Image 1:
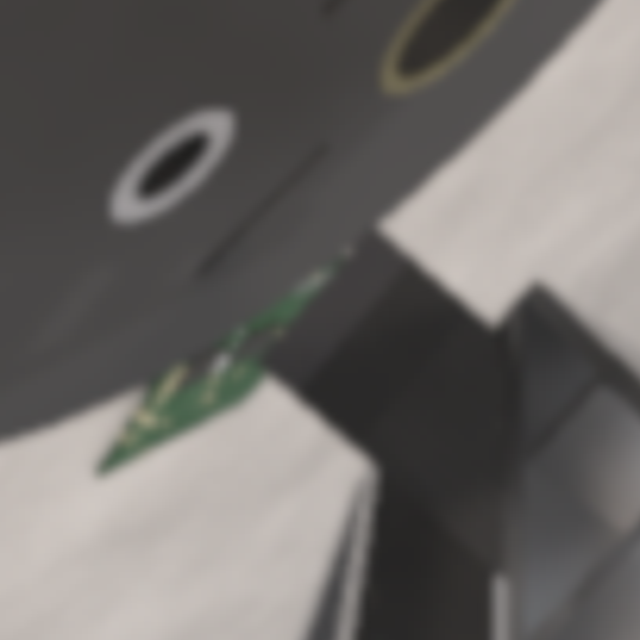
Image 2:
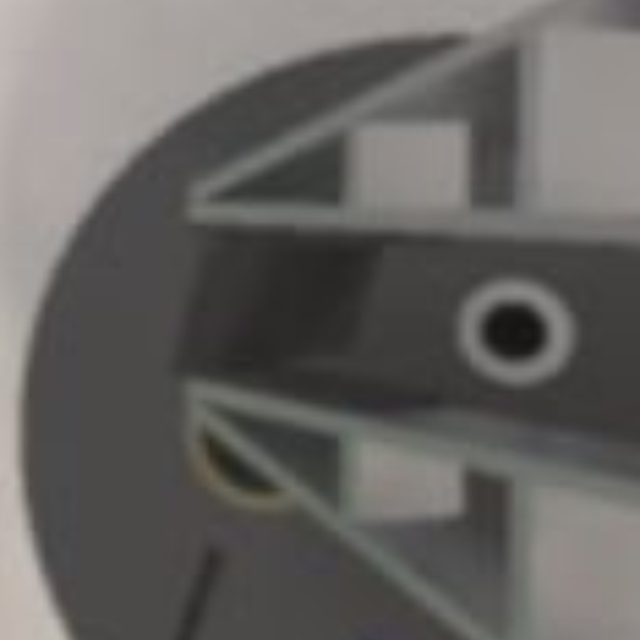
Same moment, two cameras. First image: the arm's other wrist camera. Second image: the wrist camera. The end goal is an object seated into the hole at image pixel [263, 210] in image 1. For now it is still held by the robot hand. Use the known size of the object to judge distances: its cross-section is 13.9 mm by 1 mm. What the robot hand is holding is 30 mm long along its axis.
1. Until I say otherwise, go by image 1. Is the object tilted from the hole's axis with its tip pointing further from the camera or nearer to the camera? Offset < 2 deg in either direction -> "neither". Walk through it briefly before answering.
If it were straight, the object would be seen about 75° from end-on
It's seen about 84° from end-on
Its rear end leans 84 - 75 = 9° further from the camera, so its tip points nearer to the camera
Answer: nearer
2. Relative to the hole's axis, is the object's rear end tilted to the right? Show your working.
Tip at (314, 293)
10 mm back along its center line: (413, 378)
If it were straight, that would be at (403, 386)
The difference has a component of 12.3 px to the right
At about 13.44 px/mm, that's 12.3 / 13.44 = 0.9 mm
Its rear end leans asin(0.9 / 10) = 5° that way, so its tip points to the left
Answer: yes
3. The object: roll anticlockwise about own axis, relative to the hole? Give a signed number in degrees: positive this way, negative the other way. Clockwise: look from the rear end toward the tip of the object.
1
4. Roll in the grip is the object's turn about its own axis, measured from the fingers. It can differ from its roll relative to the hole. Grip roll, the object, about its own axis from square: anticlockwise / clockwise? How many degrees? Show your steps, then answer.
Across its tip, its midline runs from (254, 362) to (374, 223)
Square in the fingers, that would run from (262, 357) to (367, 226)
So it's rolled about 17° clockwise
Answer: 17 deg clockwise
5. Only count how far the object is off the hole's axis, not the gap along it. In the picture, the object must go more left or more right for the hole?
More right
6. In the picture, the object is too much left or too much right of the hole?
Too much left
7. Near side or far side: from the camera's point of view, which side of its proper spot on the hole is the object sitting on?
Near side
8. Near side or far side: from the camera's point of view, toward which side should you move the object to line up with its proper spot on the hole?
Far side
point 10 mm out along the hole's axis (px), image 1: (344, 293)
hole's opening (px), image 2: (320, 261)
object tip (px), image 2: (365, 291)
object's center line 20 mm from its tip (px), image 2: (250, 303)
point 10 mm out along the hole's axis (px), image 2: (283, 264)
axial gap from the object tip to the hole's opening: 10.7 mm
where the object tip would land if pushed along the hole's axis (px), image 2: (401, 285)
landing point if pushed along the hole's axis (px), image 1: (223, 197)
